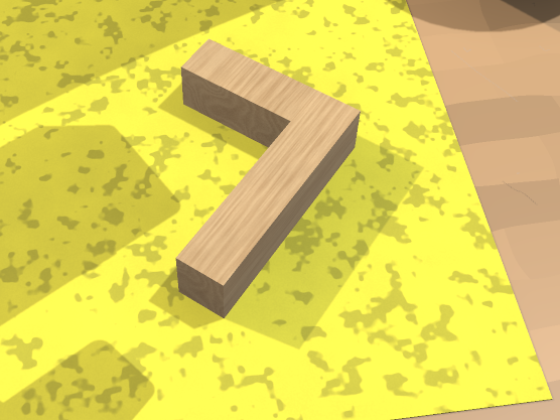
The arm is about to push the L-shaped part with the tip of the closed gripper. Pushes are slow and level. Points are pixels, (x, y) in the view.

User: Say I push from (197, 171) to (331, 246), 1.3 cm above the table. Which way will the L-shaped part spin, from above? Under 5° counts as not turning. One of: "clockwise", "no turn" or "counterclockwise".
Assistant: counterclockwise
